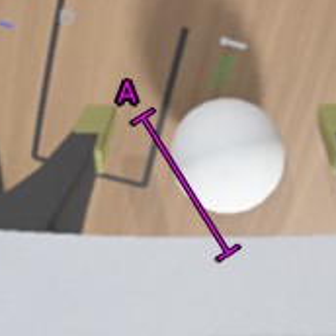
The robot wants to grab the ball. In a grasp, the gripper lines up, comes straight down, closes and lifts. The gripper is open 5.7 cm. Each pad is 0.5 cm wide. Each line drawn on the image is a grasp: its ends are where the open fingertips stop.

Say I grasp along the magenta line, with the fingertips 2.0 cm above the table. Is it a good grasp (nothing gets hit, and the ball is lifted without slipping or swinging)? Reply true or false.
false
